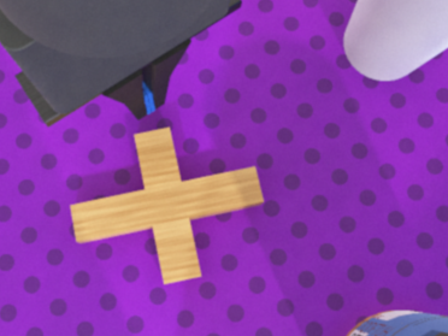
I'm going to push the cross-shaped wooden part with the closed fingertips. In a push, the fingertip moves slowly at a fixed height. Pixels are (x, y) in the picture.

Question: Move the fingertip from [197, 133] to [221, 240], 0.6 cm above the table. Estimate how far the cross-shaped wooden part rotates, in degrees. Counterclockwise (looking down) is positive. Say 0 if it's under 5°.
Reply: -42
